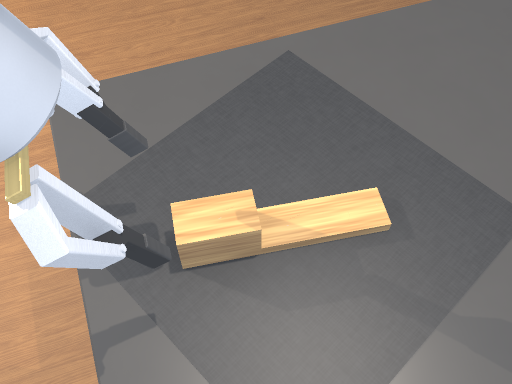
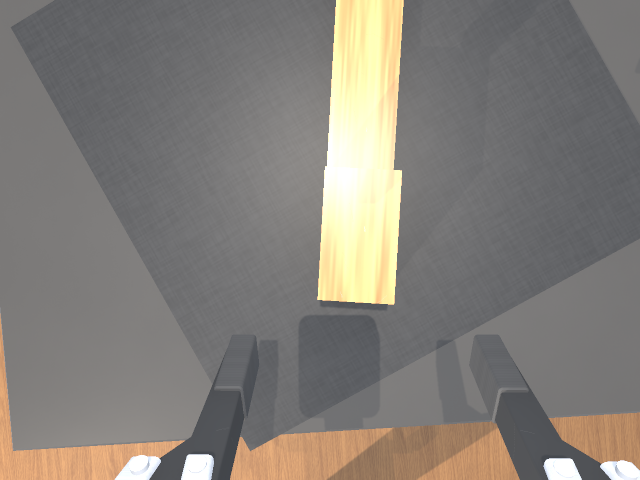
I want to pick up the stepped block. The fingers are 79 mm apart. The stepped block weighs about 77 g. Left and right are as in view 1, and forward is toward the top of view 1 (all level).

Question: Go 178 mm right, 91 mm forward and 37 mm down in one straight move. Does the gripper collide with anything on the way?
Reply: No.
